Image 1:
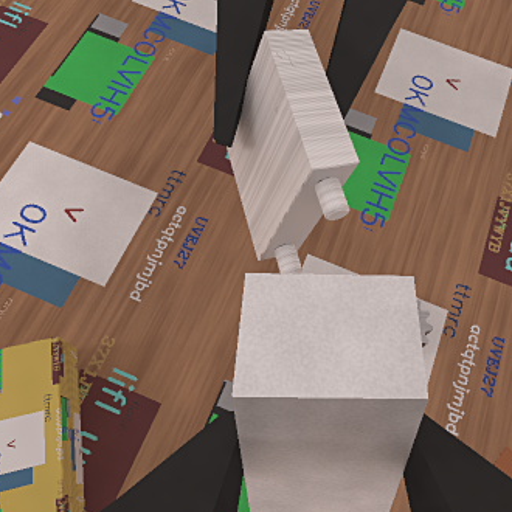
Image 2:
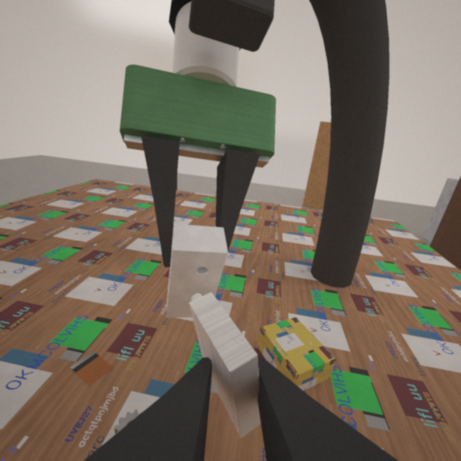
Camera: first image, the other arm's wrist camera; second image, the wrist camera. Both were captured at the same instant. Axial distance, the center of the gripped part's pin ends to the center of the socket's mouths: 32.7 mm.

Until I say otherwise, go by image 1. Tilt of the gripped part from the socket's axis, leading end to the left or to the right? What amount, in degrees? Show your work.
Leading end at (313, 248)
50 mm back along its center line: (269, 114)
If it were straight, that would be at (315, 135)
The difference has a component of 44.5 px to the left
At about 2.83 px/mm, that's 44.5 / 2.83 = 15.7 mm
Its tail end leans asin(15.7 / 50) = 18° that way, so its leading end points to the right
Answer: right, 18 degrees
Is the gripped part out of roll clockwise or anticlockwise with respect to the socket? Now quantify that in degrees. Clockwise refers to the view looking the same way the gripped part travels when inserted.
anticlockwise, 14 degrees
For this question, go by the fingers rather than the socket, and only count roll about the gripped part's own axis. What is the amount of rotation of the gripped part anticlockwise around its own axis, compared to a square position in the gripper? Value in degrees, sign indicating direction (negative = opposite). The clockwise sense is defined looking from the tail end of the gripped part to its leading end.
8
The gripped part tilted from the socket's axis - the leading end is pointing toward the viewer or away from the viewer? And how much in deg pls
away, 17 degrees
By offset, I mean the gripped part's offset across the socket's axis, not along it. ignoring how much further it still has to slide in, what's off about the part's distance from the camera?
it's too close
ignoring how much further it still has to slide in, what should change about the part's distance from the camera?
make it farther
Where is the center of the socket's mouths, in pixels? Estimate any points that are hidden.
(310, 363)
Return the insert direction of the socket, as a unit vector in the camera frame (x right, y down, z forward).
[0.01, 0.68, -0.73]
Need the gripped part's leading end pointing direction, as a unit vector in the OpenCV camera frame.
[0.31, 0.83, -0.46]
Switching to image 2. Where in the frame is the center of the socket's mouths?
(197, 290)
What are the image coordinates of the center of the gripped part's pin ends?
(201, 321)
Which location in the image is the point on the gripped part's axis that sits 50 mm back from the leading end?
(238, 384)
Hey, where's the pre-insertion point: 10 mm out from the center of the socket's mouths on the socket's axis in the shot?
(198, 300)
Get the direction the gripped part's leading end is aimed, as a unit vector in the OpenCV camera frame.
[-0.49, -0.40, 0.77]
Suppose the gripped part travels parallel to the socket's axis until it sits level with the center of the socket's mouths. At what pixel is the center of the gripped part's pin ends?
(199, 283)
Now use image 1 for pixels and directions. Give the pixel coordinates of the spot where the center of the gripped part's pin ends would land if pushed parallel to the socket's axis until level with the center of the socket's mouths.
(311, 349)
